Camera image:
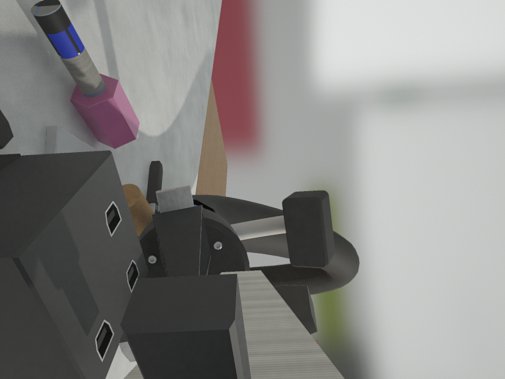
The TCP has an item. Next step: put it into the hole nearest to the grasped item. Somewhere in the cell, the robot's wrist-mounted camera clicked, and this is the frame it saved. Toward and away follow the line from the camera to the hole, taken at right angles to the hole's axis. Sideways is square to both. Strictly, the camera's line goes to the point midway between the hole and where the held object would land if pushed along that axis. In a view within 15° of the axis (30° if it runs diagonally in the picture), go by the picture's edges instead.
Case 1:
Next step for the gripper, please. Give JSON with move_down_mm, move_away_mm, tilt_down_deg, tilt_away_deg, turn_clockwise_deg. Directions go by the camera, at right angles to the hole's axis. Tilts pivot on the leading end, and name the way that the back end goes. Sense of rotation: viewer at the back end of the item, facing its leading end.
{"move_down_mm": -1.1, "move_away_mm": 0.8, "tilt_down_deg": 7, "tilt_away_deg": 11, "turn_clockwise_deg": 1}
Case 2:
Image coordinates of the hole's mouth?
x=104, y=338
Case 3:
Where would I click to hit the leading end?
x=127, y=341
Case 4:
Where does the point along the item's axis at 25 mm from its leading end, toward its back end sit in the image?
x=209, y=326
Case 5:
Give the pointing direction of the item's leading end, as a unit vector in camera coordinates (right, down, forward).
[-0.95, 0.24, 0.17]
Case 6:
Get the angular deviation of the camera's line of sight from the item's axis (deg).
57 degrees
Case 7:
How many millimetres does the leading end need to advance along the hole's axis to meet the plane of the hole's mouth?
7.6 mm
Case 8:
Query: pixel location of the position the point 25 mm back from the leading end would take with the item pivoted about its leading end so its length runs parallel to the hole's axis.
x=214, y=339
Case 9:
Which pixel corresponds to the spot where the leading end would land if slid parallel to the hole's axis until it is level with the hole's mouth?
x=102, y=342
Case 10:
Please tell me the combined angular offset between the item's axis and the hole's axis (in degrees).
13 degrees
